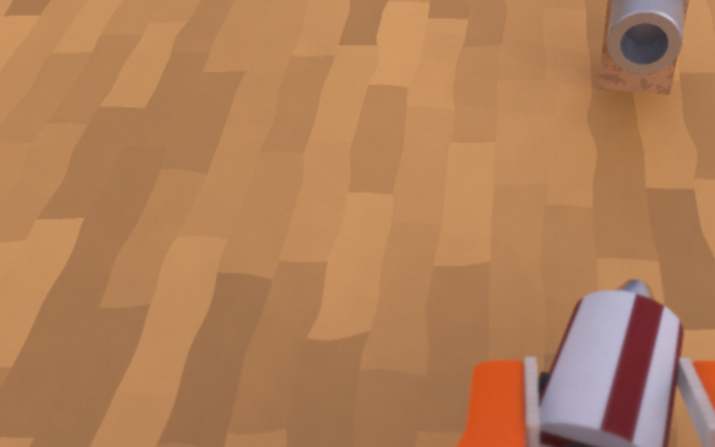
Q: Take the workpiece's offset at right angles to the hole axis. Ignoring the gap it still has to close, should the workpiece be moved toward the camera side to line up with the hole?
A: Yes
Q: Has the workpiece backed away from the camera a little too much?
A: Yes
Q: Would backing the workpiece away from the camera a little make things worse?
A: Yes
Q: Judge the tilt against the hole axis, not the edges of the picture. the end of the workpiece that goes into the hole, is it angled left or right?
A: right
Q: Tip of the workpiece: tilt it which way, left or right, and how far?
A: 9° to the left
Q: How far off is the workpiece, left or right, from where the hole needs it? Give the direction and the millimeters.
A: 2 mm right
